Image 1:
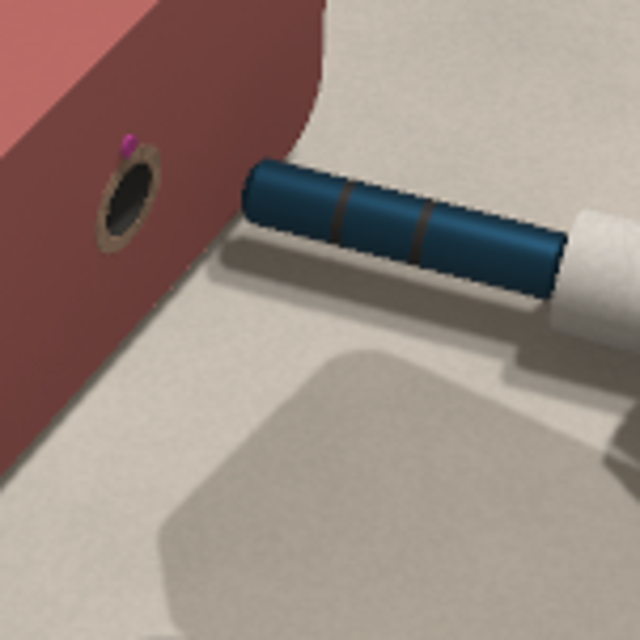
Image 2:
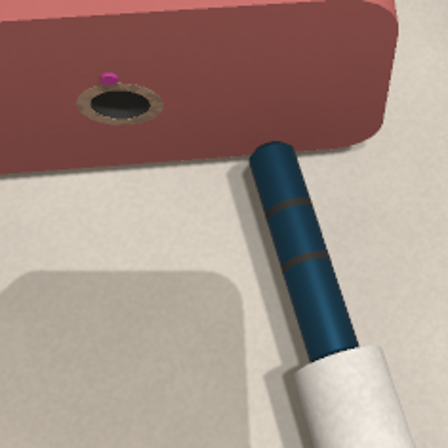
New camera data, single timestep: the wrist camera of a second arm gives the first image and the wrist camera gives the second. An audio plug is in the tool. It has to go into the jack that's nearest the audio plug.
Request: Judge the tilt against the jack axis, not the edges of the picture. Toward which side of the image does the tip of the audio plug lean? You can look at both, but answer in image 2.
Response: Left

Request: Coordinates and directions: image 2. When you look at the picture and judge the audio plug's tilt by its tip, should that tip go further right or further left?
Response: The tip should go further right.

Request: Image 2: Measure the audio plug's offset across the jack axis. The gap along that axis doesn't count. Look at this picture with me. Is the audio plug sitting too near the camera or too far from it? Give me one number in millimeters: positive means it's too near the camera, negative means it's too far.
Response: -11 mm

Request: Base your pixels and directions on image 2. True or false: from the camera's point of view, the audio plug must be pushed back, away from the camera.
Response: False

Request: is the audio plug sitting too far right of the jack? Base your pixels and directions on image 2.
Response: yes

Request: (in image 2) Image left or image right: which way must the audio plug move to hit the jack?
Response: Image left

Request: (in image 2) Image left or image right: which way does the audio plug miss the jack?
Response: Image right
